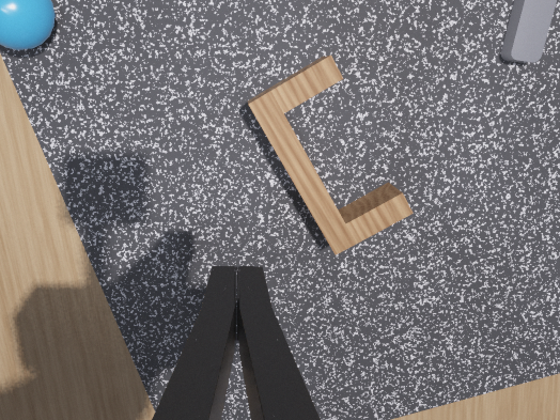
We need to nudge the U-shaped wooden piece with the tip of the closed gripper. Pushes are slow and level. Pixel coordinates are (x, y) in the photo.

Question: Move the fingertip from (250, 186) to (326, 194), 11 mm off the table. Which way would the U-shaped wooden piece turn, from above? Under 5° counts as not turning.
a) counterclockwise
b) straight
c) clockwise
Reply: a
